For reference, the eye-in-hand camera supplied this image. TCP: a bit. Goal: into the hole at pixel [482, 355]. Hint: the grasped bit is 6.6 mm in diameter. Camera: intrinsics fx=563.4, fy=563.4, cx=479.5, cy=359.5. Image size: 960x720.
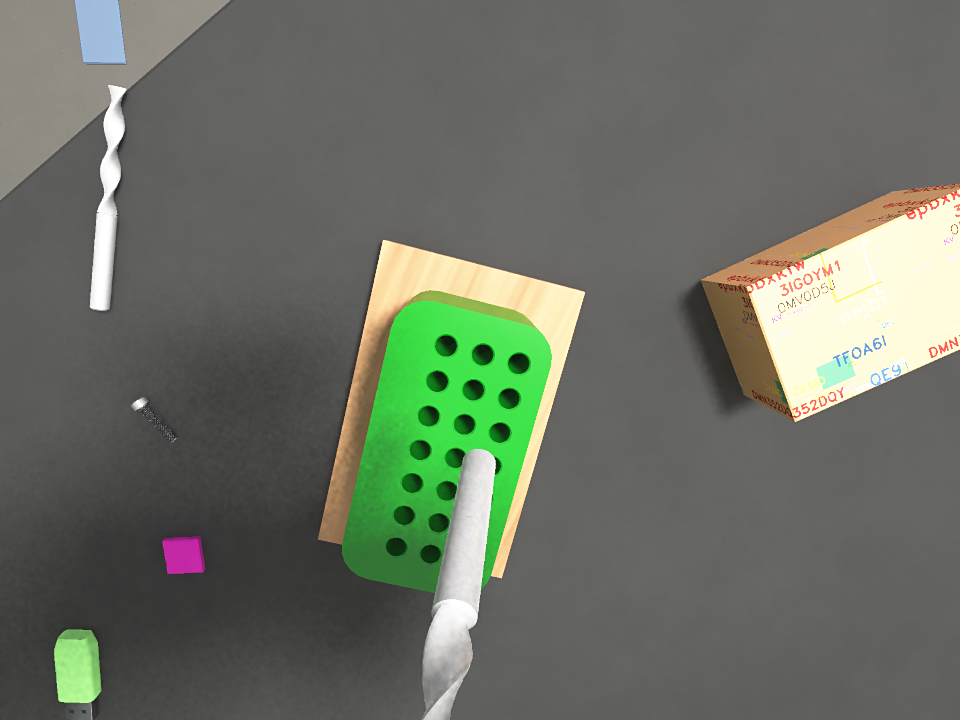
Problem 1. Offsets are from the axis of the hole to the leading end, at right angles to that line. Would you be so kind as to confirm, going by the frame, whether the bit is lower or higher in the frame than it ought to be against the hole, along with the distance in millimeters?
Lower, 6.8 mm
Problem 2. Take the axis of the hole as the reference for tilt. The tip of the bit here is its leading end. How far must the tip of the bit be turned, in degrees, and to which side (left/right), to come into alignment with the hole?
7.6 degrees, left
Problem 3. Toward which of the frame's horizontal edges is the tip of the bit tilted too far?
Toward the top edge
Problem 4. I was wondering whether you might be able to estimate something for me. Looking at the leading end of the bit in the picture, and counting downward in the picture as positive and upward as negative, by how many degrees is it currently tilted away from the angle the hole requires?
-14.9°
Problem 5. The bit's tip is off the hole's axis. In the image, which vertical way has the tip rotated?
Up
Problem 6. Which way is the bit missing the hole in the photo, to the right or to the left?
It's missing it to the left.
